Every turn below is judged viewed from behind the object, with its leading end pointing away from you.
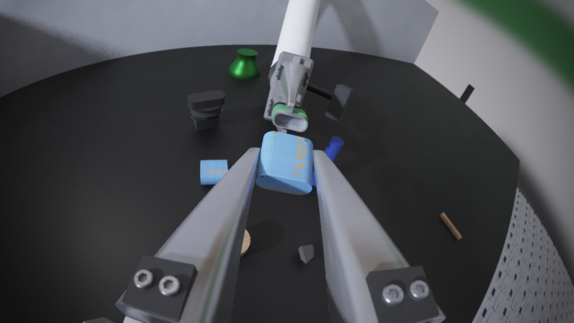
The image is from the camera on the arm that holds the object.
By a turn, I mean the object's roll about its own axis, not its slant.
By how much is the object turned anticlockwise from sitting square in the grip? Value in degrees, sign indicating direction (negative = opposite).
-13
